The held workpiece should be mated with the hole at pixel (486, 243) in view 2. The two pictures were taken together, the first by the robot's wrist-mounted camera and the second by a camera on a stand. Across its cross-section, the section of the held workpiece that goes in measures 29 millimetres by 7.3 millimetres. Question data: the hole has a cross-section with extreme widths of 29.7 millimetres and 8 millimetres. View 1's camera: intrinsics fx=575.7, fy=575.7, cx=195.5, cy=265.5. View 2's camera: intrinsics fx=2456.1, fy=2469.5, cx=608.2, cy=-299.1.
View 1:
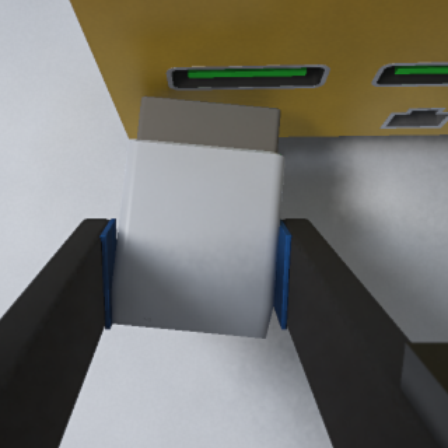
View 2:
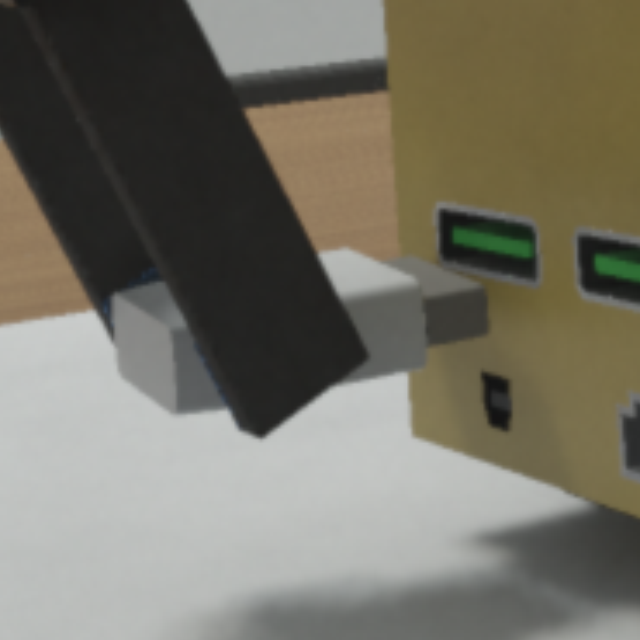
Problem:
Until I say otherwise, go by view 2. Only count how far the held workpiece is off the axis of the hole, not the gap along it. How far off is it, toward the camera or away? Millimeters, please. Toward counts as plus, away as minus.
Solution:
-8.6 mm

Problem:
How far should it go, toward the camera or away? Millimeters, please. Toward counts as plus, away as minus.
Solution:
+8.6 mm

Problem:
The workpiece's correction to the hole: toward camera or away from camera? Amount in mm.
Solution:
Toward camera, 8.6 mm.

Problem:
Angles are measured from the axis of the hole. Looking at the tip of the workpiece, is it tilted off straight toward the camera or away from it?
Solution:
Toward

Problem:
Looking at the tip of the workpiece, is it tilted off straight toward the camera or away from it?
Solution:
Toward

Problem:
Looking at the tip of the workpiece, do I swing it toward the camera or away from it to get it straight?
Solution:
Away

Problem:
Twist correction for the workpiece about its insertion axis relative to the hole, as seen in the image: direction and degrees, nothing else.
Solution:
counterclockwise 2°

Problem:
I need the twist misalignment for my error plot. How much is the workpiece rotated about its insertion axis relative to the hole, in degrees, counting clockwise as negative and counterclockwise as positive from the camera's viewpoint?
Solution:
-2°

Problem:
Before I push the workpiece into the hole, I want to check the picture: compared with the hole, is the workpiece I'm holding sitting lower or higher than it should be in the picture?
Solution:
lower

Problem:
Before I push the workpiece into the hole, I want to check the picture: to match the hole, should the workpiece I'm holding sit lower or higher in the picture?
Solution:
higher

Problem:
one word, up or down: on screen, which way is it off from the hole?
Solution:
down
